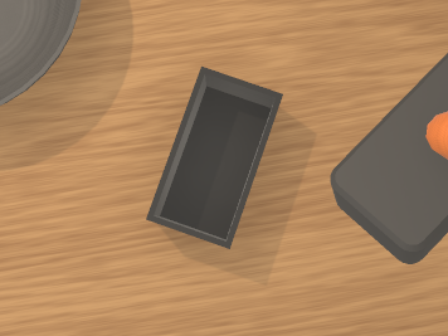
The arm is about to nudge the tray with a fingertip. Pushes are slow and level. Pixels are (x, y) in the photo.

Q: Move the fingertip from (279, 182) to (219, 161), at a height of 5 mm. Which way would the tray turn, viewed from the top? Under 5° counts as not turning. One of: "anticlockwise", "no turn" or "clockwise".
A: no turn
